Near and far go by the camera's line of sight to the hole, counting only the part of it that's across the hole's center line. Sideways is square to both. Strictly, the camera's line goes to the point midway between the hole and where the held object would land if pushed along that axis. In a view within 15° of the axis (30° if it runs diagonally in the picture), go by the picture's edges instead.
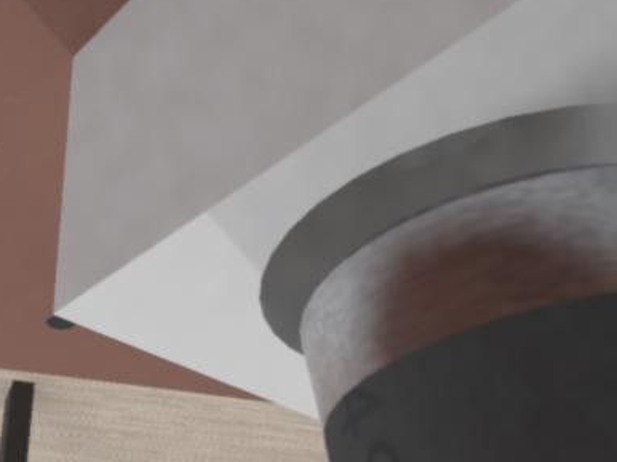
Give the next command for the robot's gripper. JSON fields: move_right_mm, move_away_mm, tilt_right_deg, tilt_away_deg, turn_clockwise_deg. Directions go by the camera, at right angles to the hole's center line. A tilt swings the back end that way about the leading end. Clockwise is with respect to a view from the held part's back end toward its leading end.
{"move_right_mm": -1.0, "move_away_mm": 1.6, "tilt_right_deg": 1, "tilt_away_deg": 0, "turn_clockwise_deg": 0}
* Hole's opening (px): (498, 276)
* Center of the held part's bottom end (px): (520, 298)
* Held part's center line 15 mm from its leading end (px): (590, 426)
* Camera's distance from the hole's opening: 10.0 cm
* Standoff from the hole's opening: 4.3 mm
